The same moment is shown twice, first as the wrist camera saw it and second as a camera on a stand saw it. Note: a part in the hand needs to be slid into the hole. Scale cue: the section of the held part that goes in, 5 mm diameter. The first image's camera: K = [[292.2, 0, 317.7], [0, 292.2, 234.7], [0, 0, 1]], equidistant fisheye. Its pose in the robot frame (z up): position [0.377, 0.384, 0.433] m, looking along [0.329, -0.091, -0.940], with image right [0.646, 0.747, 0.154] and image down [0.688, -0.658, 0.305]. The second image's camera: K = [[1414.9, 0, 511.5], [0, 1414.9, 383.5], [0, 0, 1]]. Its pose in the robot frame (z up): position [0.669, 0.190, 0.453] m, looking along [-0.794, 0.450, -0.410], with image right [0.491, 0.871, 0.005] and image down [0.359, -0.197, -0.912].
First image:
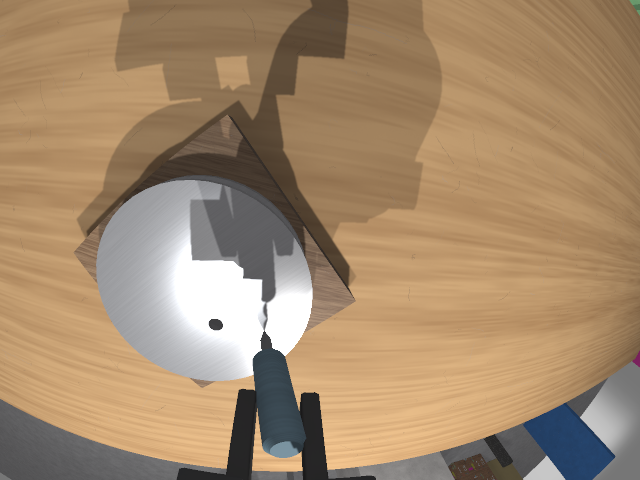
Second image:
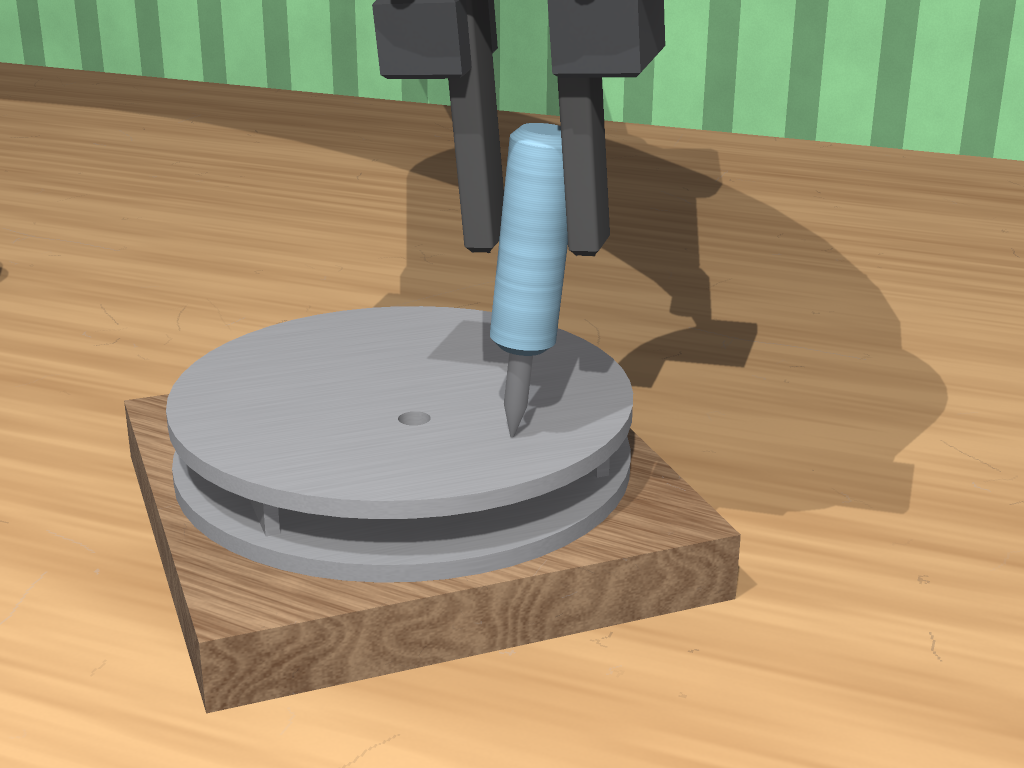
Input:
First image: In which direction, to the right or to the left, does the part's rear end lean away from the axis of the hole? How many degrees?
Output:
Right, 5 degrees

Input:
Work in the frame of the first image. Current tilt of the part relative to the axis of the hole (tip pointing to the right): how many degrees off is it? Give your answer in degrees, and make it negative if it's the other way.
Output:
-5

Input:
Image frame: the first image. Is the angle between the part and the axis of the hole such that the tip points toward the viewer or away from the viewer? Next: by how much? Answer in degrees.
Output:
Away, 3 degrees

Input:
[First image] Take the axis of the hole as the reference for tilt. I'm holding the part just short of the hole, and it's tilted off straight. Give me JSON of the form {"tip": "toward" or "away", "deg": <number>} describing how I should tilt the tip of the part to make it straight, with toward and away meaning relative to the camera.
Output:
{"tip": "toward", "deg": 3}

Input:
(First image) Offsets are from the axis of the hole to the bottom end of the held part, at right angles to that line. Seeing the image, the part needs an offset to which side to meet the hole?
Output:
The left

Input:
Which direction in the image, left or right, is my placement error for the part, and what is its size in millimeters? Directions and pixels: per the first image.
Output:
Right, 23 mm
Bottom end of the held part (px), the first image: (264, 331)
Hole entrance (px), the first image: (215, 324)
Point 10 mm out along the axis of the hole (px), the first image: (212, 337)
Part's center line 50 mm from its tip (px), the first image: (278, 411)
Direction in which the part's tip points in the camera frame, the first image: [-0.24, -0.27, 0.93]
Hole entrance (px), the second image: (414, 418)
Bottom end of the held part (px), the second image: (512, 436)
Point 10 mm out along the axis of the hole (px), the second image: (413, 376)
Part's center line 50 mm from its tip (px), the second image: (537, 210)
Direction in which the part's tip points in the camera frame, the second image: [-0.10, 0.91, 0.39]
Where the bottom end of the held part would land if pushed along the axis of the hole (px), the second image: (512, 437)
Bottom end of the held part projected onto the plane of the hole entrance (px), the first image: (264, 331)
